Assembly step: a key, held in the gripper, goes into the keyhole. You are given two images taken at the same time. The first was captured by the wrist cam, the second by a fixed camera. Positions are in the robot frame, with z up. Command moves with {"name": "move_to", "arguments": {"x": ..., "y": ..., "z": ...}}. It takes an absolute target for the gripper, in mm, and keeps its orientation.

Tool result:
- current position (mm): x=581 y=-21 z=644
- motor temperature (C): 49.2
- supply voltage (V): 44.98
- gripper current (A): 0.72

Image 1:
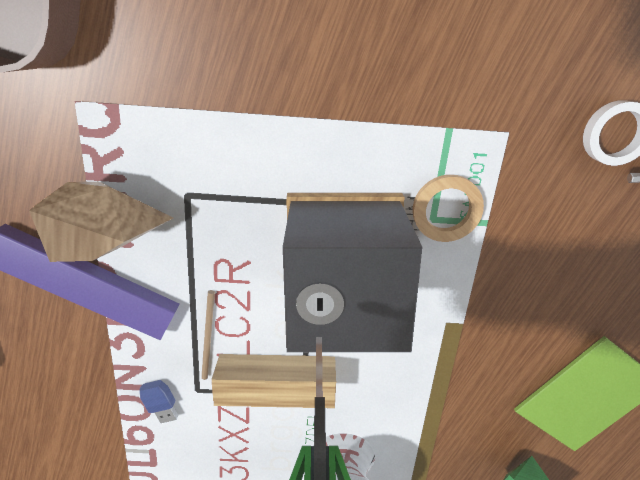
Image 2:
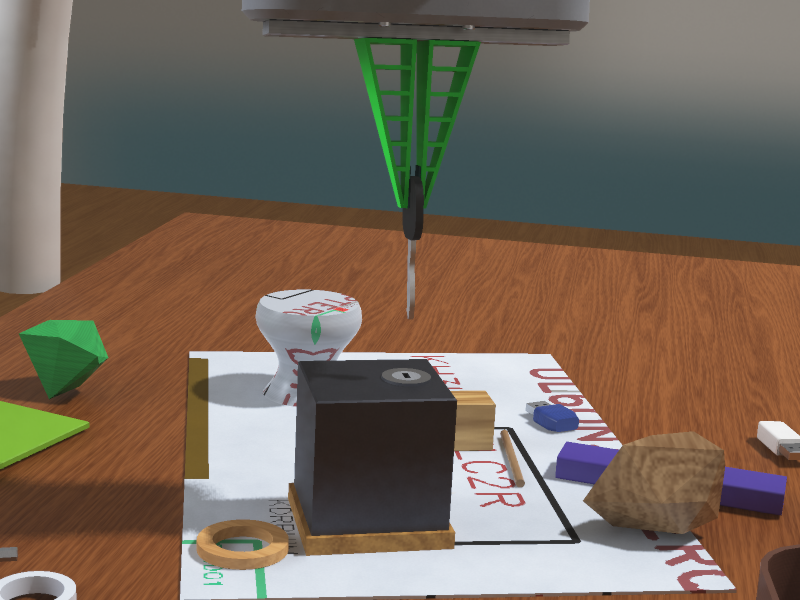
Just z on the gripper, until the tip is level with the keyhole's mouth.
{"name": "move_to", "arguments": {"x": 581, "y": -21, "z": 619}}

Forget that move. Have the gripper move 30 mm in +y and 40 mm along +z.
{"name": "move_to", "arguments": {"x": 581, "y": 9, "z": 684}}
